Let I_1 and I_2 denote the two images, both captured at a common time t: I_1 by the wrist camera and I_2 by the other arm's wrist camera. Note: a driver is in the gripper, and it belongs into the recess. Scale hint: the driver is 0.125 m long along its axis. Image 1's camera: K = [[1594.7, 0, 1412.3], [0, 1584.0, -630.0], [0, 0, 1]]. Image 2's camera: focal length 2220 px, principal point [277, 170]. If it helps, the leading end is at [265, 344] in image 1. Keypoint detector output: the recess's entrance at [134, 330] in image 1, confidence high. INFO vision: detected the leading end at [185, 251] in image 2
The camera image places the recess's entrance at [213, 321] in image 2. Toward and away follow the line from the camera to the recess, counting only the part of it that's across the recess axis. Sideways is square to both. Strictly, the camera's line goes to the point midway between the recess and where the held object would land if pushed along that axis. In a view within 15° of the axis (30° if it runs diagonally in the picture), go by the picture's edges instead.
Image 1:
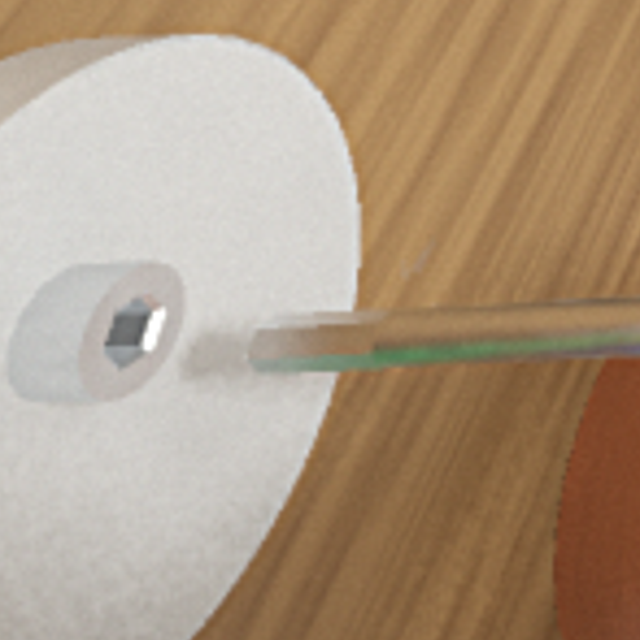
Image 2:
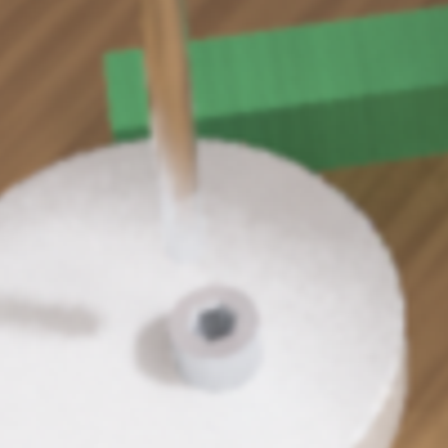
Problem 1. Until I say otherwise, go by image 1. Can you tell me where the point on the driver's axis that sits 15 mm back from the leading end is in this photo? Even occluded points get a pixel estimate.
[457, 334]

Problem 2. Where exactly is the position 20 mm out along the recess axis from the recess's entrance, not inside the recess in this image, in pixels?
[396, 327]

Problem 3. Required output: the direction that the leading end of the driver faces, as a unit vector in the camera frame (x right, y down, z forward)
[-0.98, 0.12, 0.12]

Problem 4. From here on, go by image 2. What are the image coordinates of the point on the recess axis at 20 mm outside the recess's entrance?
[192, 182]

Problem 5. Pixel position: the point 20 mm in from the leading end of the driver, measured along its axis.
[171, 109]

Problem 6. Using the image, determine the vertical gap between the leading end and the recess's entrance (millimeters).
8.9 mm

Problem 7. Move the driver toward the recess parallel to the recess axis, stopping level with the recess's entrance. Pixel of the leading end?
[195, 310]

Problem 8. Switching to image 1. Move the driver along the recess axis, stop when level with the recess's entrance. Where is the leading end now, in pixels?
[150, 345]

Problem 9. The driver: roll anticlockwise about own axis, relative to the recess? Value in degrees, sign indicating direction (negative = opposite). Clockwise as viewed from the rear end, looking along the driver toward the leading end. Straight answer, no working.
-2

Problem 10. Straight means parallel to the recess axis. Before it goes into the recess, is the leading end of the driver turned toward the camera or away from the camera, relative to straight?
away

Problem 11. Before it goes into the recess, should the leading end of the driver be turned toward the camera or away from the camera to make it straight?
toward

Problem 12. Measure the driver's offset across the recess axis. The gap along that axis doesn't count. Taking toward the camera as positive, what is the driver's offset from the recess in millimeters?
-2.0 mm

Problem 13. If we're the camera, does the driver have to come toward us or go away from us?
toward us

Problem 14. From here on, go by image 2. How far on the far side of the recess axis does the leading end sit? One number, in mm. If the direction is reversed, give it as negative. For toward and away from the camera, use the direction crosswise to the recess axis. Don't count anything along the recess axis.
1.6

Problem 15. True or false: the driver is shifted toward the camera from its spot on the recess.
False
